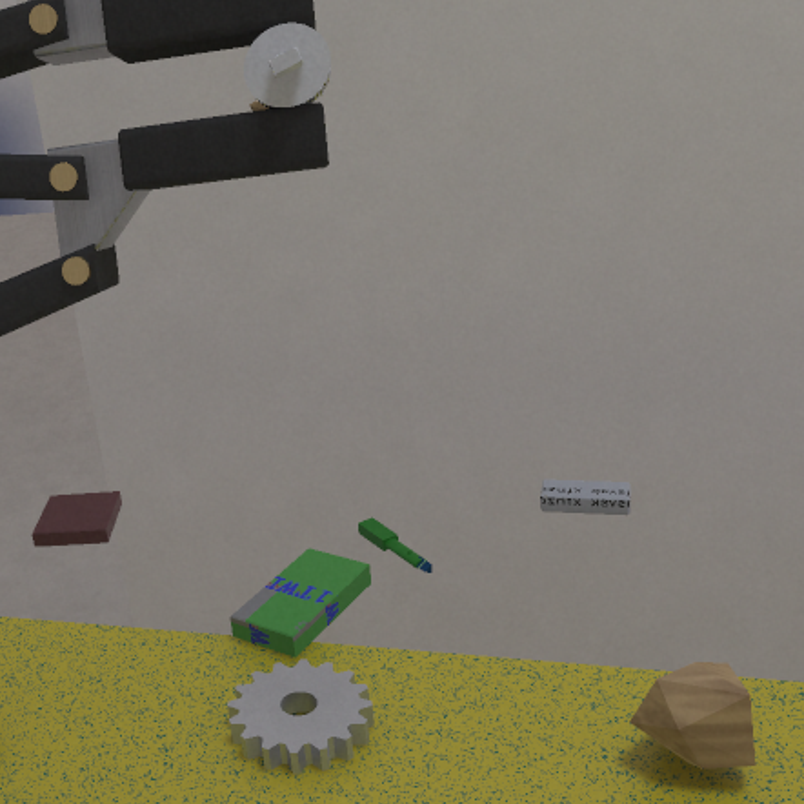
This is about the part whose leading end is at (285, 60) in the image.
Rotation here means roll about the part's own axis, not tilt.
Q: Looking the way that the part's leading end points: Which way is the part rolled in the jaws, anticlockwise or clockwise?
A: Clockwise
